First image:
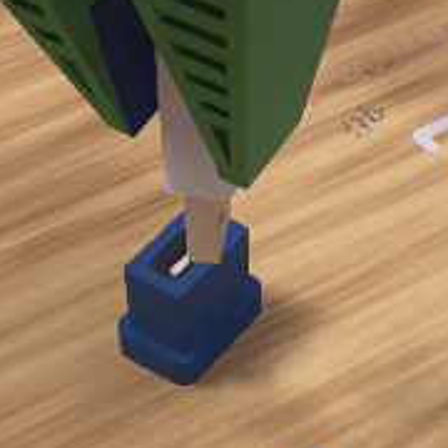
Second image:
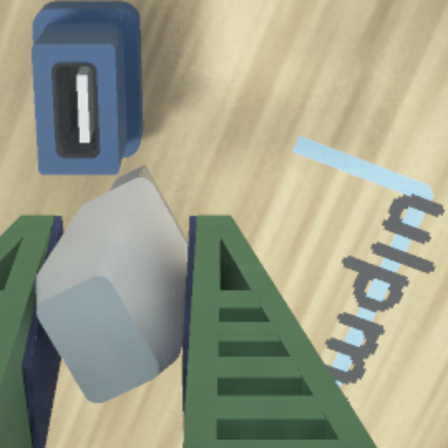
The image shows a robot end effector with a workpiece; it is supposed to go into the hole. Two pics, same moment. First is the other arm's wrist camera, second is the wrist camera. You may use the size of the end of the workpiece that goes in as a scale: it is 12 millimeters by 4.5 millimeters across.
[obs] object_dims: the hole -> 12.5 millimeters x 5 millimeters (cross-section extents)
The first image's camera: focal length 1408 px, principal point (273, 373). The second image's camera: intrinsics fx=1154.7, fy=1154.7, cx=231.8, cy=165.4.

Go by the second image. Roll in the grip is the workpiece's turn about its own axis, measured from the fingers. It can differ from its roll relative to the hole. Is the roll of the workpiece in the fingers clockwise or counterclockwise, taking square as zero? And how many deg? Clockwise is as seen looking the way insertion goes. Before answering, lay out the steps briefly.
Across its tip, its midline runs from (130, 171) to (175, 252)
Square in the fingers, that would run from (152, 166) to (153, 257)
So it's rolled about 28° counterclockwise
Final answer: counterclockwise, 28°
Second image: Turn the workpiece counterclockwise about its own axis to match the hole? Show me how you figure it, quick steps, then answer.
Across its tip, its midline runs from (130, 171) to (175, 252)
Matched to the hole, that would run from (152, 166) to (153, 257)
So it's rolled about 28° counterclockwise
Final answer: no
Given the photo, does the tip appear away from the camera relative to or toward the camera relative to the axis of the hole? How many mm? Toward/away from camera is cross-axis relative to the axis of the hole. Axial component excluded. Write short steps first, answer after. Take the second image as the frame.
The second image: tip at (153, 212), hole at (76, 111)
The first image: tip at (209, 237), hole at (186, 248)
Let g be the gap along the axis, d the offset away from the second image's camera, and s the offset to the right in the second image
s ≈ 13.4 mm
In the second image it looks 7.9 mm out along the axis: 0.32 g + 0.94 d - 0.12 s = 7.9
In the first image it looks 1.4 mm out along the axis: 0.71 g - 0.39 d - 0.58 s = 1.4
Solving: g = 15.6 mm, d = 4.8 mm
Final answer: away, 4.8 mm
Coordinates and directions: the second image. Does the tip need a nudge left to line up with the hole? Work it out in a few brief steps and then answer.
Tip at (153, 212), hole at (76, 111)
Gap along the axis ≈ 15.5 mm
Pushed straight in, it lands at (160, 170)
Its miss has a component of 97.5 px right
Scale that way ≈ 7.27 px/mm
Offset = 97.5 / 7.27 = 13.4 mm
Final answer: yes
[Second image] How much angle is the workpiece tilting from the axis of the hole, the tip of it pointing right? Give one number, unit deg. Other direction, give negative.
5
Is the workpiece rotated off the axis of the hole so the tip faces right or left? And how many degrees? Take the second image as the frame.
right, 5°
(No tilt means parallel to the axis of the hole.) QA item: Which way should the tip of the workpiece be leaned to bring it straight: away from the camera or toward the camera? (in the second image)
The tip should be leaned 4° toward the camera.
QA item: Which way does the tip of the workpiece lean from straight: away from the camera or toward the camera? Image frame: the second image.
The tip leans 4° away from the camera.
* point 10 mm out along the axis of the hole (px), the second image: (66, 133)
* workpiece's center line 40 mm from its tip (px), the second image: (99, 338)
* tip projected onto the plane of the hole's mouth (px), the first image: (212, 311)
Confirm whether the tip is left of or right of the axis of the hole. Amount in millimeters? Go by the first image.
right, 3.5 mm
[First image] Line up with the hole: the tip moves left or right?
left
